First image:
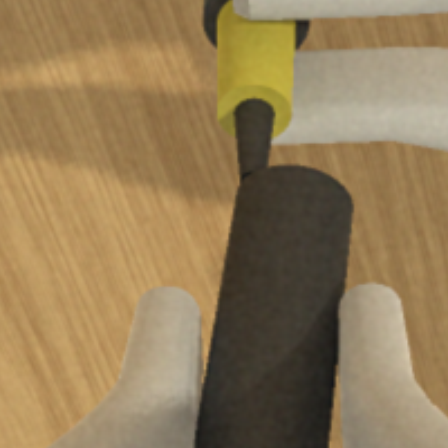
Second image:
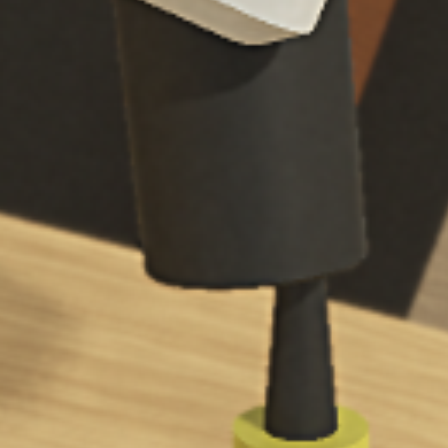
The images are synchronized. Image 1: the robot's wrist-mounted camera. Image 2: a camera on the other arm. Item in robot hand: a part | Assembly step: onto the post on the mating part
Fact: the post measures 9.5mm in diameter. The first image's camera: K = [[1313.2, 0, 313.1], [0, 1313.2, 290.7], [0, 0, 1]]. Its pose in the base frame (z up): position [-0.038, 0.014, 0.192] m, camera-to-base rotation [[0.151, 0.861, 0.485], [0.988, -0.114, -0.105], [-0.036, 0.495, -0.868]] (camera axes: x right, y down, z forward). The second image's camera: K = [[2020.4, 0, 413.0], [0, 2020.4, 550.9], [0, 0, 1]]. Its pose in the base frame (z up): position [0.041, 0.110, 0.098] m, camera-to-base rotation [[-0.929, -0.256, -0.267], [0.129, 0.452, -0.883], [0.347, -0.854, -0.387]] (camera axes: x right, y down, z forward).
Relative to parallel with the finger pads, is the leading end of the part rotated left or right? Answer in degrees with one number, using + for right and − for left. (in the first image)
+6

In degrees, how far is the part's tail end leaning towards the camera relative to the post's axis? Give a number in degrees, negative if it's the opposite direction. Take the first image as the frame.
-6

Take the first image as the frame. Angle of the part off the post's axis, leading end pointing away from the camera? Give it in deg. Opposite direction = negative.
-6

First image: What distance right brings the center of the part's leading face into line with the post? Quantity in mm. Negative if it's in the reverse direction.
-5

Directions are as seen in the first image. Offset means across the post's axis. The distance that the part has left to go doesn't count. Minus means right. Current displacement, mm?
-5 mm

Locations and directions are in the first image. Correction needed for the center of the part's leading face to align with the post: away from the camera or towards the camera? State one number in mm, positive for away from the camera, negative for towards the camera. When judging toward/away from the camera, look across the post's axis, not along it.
-2

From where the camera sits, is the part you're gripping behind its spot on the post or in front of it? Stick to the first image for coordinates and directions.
Behind

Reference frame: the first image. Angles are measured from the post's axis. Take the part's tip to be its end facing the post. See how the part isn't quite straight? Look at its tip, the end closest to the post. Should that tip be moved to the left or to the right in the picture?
Left

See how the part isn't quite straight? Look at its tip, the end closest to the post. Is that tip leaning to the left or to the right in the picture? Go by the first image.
Right
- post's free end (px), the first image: (252, 180)
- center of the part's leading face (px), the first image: (294, 202)
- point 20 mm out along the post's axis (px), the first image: (249, 322)
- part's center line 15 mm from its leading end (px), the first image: (279, 315)
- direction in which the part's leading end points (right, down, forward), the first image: [0.10, -0.81, 0.58]
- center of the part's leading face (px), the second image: (256, 265)
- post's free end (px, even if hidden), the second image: (300, 259)
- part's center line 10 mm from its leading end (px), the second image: (239, 90)
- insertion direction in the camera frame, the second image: [-0.03, 0.89, 0.45]
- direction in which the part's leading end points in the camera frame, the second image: [0.07, 0.94, 0.35]
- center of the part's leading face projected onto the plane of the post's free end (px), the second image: (256, 282)
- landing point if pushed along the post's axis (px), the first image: (294, 195)
